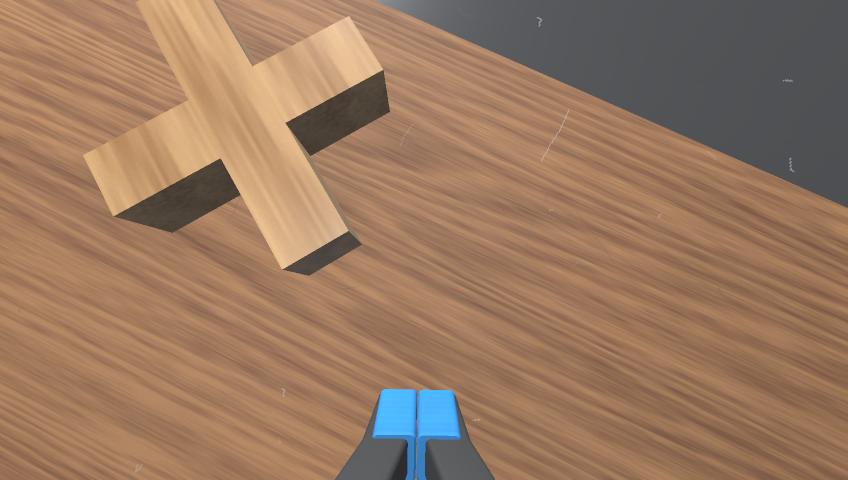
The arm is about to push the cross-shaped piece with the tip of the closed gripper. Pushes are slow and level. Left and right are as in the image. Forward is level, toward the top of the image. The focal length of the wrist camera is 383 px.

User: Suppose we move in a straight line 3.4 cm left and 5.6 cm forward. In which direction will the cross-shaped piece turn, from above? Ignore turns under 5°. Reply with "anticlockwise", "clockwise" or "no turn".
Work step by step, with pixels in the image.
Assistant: The push goes from [417, 409] to [311, 227].
In the image, it goes mostly up.
The center of mass is at [255, 130]. Projected to the push's height, it's at [260, 135].
The push's line passes through the center of mass.
Pushing up, through the center of mass, slides it with almost no turn.
Answer: no turn
